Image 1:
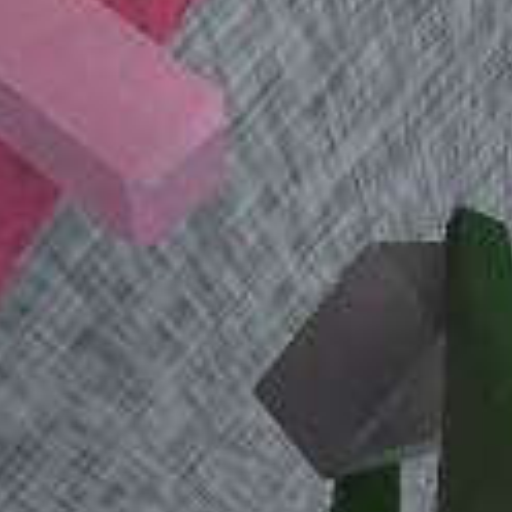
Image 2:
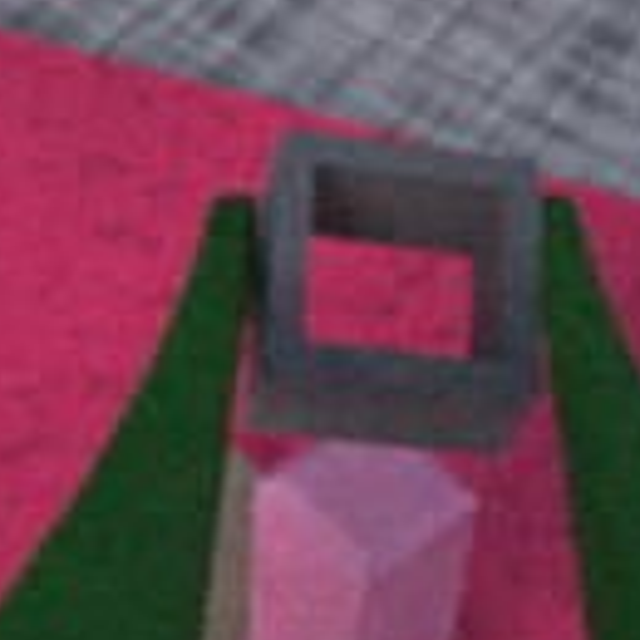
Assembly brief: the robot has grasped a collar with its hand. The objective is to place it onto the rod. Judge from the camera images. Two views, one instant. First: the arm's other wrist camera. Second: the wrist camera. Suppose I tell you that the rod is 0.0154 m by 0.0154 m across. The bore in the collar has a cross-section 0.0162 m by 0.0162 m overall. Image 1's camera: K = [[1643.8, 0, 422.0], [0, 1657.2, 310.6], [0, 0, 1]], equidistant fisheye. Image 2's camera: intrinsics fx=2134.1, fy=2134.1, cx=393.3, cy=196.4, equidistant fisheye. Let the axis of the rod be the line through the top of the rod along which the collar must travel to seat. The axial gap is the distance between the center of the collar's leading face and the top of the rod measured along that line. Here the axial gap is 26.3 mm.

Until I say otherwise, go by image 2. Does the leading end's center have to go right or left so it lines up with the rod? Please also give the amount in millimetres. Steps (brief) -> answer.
Leading end at [377, 327], rod at [368, 481]
Gap along the axis ≈ 26.3 mm
Pushed straight on, it lands at [358, 489]
Its miss has a component of 8.8 px left
Scale that way ≈ 10.42 px/mm
Offset = 8.8 / 10.42 = 0.8 mm
Final answer: Right, 0.8 mm
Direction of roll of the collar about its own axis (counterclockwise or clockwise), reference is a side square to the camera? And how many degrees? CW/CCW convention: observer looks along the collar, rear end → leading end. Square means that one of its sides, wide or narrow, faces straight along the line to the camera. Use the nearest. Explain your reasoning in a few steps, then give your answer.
Across its leading end, its midline runs from [248, 311] to [502, 342]
Square to the camera, that would run from [259, 272] to [494, 382]
So it's rolled about 20° counterclockwise
Final answer: Counterclockwise, 20°
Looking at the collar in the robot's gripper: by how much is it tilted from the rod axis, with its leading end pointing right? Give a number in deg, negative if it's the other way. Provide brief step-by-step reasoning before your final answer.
Leading end at [377, 327]
10 mm back along its center line: [401, 274]
If it were straight, that would be at [385, 255]
The difference has a component of 18.7 px right
At about 12.19 px/mm, that's 18.7 / 12.19 = 1.5 mm
Its rear end leans asin(1.5 / 10) = 9° that way, so its leading end points left
Final answer: -9
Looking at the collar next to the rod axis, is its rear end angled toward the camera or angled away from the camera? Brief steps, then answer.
Leading end at [377, 327]
10 mm back along its center line: [401, 274]
If it were straight, that would be at [385, 255]
The difference has a component of 14.9 px toward the camera
At about 9.58 px/mm, that's 14.9 / 9.58 = 1.6 mm
Its rear end leans asin(1.6 / 10) = 9° that way, so its leading end points away from the camera
Final answer: Toward
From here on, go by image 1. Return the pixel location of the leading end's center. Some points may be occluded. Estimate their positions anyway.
[366, 313]
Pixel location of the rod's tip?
[190, 182]
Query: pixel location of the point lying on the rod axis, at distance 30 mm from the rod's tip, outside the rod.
[391, 339]
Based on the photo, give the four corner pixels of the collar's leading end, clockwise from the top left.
[367, 240], [479, 237], [365, 375], [247, 393]
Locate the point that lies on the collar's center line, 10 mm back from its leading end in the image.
[422, 380]
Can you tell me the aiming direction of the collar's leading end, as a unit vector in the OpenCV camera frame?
[-0.61, -0.71, 0.34]
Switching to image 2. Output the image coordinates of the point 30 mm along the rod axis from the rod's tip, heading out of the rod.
[391, 293]
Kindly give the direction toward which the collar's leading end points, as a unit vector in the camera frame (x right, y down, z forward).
[-0.21, 0.49, 0.85]
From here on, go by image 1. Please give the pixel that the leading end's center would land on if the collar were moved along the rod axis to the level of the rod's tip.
[190, 176]
